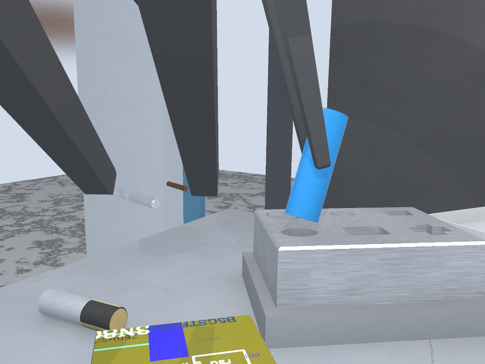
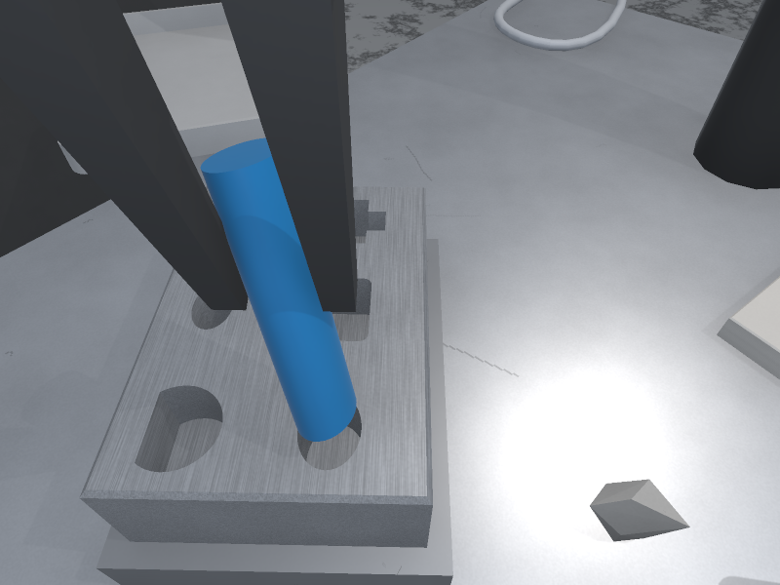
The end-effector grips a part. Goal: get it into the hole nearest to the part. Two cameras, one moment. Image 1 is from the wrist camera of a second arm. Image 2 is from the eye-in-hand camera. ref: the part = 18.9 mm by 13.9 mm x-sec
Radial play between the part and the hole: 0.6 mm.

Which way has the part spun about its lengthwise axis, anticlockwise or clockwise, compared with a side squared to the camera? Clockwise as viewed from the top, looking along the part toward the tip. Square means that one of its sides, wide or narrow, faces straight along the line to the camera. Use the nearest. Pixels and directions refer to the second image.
clockwise

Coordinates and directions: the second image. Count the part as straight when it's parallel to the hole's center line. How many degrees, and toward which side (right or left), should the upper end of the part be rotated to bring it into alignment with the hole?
5.4° to the right

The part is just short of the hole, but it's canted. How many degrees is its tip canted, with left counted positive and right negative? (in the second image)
-5.4°

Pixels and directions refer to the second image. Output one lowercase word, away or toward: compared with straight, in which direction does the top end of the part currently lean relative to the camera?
away

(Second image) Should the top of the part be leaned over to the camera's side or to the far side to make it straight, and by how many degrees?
To the camera's side, 19.7 degrees.

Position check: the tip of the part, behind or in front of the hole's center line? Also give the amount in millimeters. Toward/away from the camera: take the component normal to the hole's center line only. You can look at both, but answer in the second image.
0.6 mm behind

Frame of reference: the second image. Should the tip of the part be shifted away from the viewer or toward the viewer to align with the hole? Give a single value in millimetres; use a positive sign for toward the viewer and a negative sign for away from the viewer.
0.6

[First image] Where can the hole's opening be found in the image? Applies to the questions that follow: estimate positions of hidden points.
[299, 232]

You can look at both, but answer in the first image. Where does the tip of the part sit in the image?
[301, 218]

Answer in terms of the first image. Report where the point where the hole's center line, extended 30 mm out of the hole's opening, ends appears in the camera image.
[301, 177]

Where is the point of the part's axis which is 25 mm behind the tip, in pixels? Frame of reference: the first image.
[314, 173]

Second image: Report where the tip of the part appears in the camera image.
[326, 410]

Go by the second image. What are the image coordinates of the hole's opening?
[329, 429]

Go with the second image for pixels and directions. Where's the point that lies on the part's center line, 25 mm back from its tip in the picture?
[297, 320]

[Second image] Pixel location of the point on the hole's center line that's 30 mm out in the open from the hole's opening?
[315, 356]

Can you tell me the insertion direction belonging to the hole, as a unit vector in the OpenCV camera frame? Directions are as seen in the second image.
[0.00, 0.66, 0.75]

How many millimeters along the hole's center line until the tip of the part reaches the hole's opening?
7.9 mm

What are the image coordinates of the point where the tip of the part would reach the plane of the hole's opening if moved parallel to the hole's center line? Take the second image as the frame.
[329, 426]

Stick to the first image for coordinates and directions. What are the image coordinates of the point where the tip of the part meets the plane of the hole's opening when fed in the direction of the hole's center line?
[300, 232]

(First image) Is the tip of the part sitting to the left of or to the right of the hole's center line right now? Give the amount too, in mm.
0.6 mm right

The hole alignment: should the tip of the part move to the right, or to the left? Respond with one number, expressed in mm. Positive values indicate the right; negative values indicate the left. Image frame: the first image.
-0.6

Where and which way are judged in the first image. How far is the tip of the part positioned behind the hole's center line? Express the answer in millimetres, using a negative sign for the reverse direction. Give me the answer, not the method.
0.2
